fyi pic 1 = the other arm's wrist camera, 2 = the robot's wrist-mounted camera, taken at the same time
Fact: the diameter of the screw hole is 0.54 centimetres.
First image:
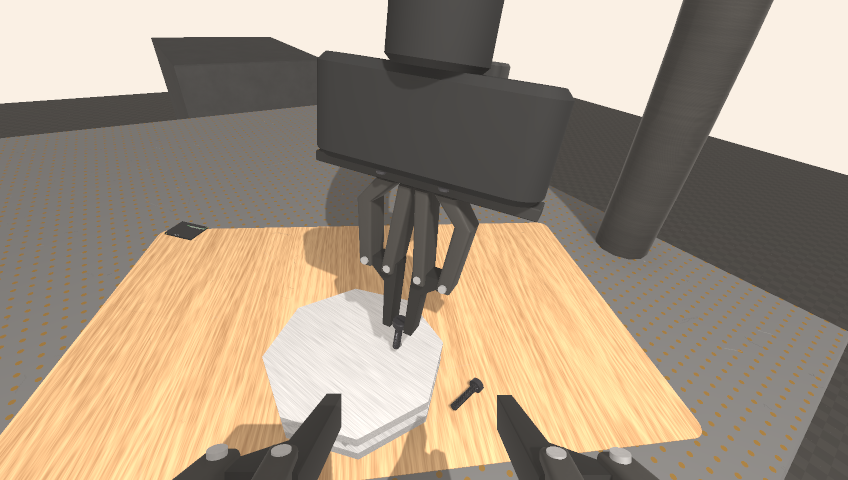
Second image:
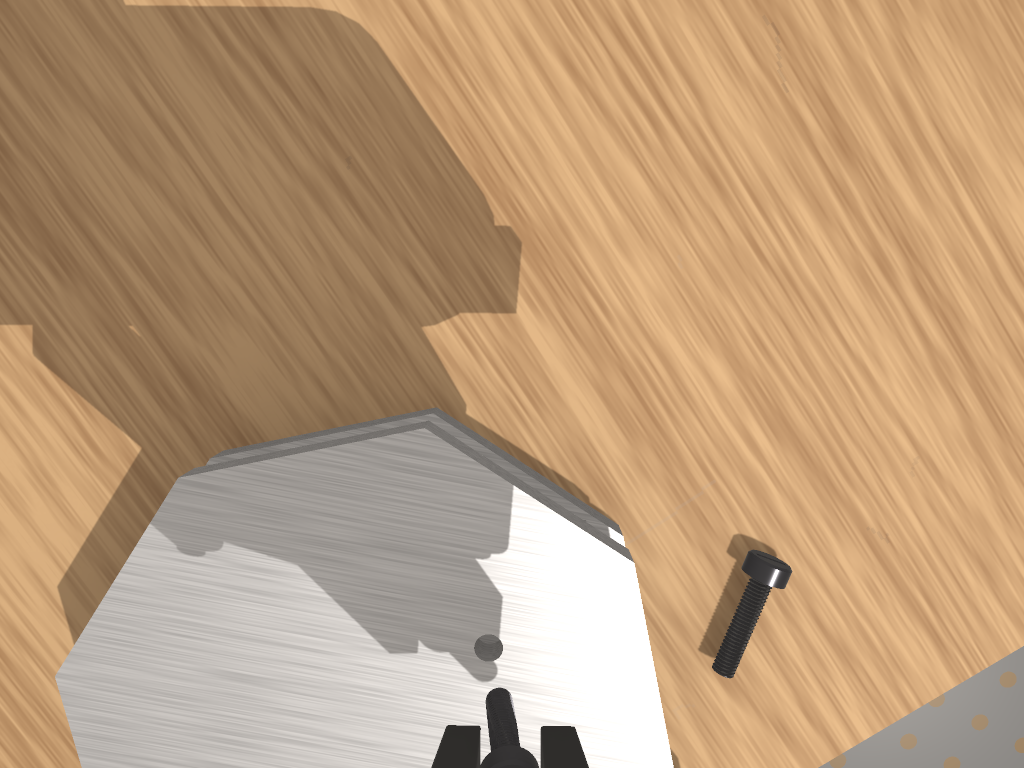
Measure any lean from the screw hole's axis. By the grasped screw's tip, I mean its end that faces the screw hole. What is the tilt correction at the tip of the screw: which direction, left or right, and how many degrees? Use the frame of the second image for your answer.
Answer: Right, 5°
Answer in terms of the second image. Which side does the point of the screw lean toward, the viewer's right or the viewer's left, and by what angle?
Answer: The viewer's left, 5°
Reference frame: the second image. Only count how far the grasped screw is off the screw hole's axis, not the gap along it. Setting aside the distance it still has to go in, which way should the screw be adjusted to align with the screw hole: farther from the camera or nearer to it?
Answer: Nearer
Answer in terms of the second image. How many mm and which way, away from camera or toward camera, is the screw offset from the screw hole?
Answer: 6.7 mm away from the camera.
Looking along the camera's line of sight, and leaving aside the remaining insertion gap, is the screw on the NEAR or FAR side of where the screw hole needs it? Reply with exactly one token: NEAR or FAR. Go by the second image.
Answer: FAR
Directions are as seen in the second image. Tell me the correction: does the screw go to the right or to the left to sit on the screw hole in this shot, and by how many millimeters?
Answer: To the left, 2.4 millimeters
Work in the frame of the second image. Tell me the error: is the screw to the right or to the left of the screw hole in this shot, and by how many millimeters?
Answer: To the right, 2.4 millimeters
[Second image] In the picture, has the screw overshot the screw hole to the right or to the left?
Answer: It has overshot to the right.
